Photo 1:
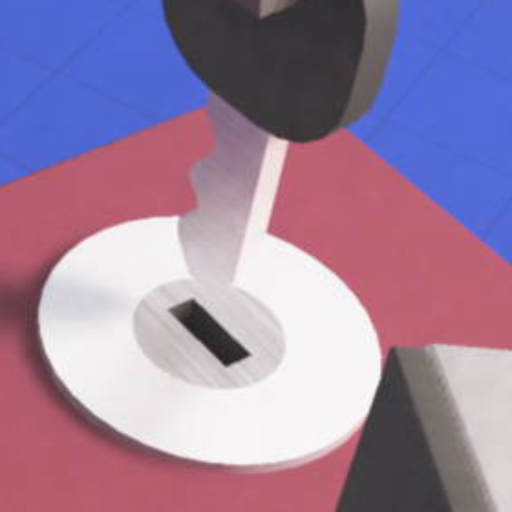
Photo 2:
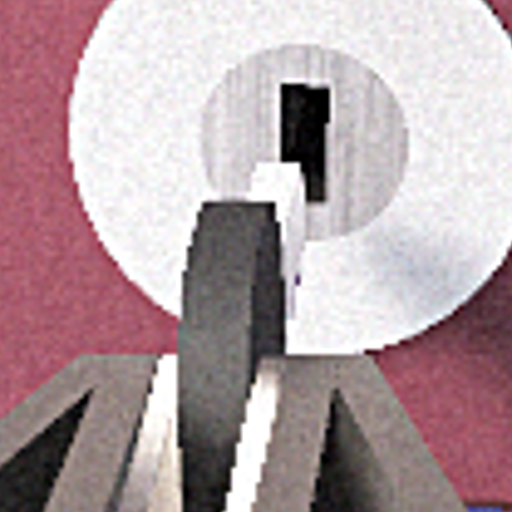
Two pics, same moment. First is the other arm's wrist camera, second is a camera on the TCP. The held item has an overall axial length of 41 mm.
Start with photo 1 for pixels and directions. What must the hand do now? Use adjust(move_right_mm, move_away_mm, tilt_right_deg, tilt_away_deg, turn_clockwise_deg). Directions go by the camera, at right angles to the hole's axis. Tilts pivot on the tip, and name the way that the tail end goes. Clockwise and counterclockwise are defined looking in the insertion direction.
adjust(1.2, -2.1, 0, 0, 3)
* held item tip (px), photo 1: (208, 276)
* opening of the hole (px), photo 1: (208, 332)
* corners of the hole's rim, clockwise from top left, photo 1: (166, 309), (193, 298), (252, 355), (225, 368)
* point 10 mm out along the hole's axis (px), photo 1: (228, 250)
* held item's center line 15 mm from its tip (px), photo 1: (238, 147)
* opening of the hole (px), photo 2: (304, 144)
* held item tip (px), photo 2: (284, 202)
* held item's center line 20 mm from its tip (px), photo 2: (255, 329)
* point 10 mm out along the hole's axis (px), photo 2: (291, 200)
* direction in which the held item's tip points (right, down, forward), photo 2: [0.00, -0.42, 0.91]
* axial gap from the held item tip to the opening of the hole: 5 mm
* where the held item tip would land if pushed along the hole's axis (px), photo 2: (290, 176)
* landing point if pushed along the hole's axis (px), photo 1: (199, 313)
